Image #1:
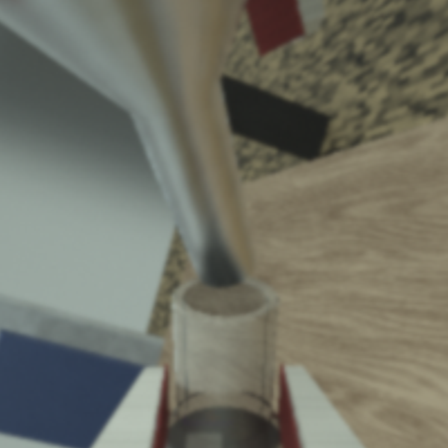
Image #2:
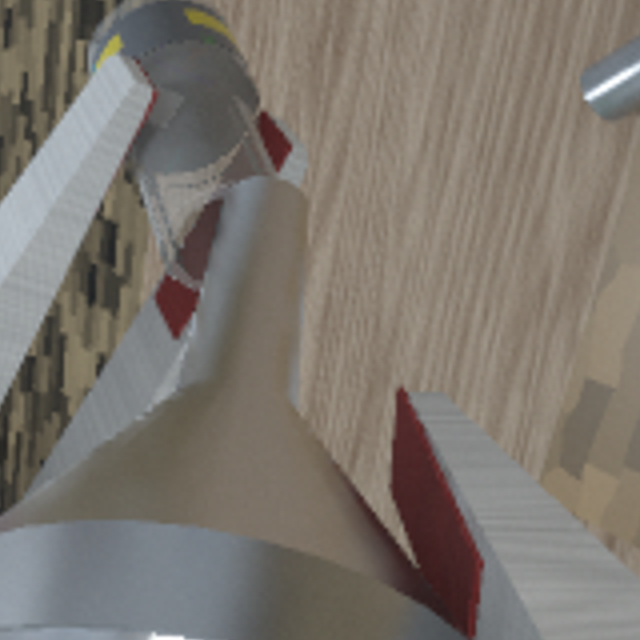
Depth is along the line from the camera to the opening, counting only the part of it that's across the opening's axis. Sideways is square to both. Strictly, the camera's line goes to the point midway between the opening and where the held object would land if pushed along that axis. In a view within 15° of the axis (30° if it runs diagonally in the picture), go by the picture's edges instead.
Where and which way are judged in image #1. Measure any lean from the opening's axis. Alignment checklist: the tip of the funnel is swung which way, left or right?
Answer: right

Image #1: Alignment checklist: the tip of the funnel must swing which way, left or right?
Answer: left

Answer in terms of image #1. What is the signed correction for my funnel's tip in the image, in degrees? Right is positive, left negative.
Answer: -14°

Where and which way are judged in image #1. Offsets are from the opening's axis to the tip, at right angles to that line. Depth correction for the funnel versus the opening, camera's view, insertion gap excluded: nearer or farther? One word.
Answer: nearer

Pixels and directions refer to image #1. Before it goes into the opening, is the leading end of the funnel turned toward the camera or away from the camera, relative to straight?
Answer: away

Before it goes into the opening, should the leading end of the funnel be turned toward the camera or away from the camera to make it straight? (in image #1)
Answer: toward

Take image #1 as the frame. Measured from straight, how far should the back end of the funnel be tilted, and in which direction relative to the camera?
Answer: 15°, away from the camera
